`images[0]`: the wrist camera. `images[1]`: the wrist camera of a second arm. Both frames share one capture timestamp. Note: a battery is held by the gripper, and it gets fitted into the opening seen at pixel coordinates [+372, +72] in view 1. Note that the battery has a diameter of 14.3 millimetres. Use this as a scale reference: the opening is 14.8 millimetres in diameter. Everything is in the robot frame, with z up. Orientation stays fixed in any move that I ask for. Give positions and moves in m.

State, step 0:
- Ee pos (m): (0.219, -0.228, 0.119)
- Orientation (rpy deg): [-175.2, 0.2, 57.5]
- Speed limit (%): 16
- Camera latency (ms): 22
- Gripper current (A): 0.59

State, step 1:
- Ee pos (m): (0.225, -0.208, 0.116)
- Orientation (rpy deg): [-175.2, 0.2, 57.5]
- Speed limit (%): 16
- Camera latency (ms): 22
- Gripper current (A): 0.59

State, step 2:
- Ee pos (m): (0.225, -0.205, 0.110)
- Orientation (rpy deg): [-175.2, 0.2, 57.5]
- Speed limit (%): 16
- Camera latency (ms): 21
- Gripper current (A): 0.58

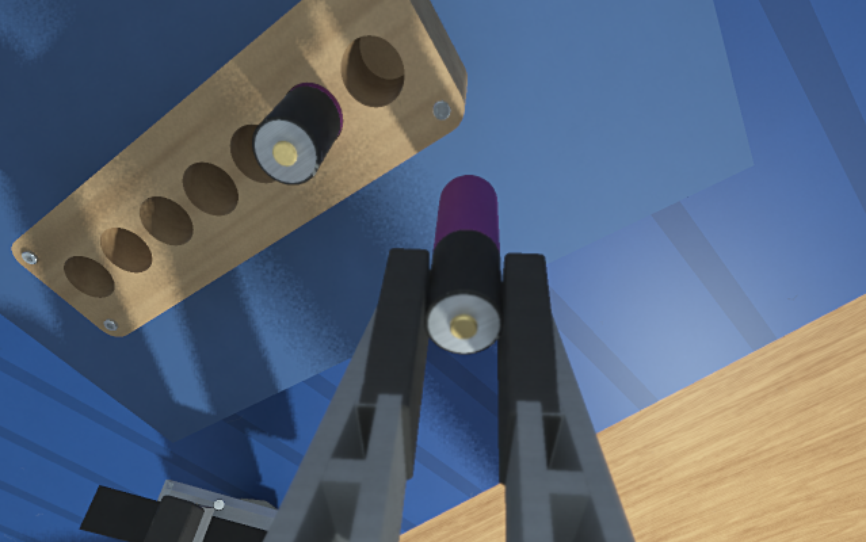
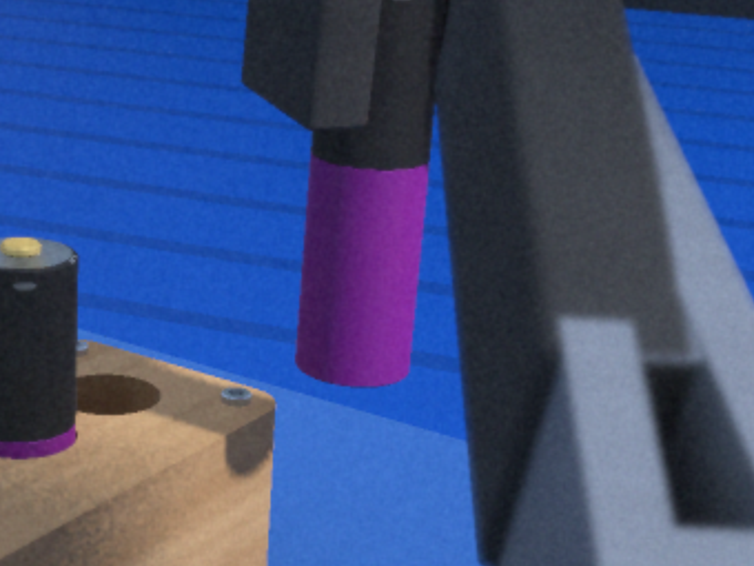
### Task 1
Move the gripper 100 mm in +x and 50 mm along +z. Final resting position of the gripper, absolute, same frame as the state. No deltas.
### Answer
(0.325, -0.205, 0.160)
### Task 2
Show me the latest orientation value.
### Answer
[-175.2, 0.2, 57.5]
